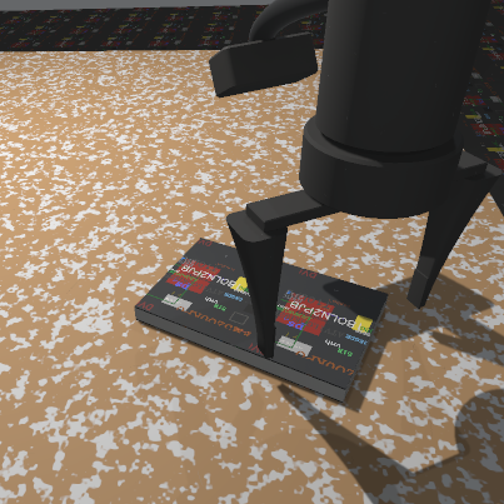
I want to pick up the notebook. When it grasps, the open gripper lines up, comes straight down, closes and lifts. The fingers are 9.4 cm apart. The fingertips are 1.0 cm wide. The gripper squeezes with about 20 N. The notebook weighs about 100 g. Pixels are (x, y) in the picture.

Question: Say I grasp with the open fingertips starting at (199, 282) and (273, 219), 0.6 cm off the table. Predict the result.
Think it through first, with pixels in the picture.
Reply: Way in: a finger hits the notebook at (204, 279).
Answer: A finger hits the notebook on the way in.
